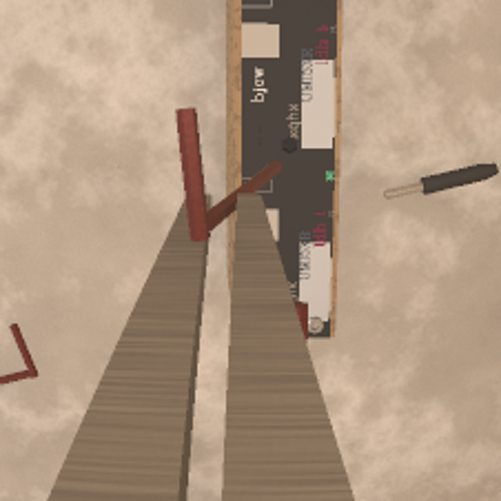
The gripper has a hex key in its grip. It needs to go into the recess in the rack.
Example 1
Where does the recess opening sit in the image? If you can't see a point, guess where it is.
x=290, y=145
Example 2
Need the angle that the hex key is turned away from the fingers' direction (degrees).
25
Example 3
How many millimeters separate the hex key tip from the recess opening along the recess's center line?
Unclear from nearly end-on: roughly 0 to 24 mm. A side view would help.
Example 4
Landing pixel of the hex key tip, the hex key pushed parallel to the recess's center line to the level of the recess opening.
x=275, y=159
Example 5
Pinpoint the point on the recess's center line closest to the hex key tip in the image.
x=292, y=152
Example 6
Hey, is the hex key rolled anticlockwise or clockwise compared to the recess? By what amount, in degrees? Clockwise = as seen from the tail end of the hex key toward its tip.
Hard to tell from this view: somewhere between 11° clockwise and 29° anticlockwise. I'd look again from closer, or from another side.
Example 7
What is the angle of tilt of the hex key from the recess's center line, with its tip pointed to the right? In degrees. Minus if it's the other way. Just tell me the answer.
+14
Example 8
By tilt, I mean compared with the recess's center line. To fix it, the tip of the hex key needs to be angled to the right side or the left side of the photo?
It needs to be angled to the left side.
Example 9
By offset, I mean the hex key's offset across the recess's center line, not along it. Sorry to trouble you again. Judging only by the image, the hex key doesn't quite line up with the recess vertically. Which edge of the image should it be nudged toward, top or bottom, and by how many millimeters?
Top, 4 mm
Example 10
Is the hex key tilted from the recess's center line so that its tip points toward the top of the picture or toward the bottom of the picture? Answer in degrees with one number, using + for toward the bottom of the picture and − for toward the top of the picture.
-1
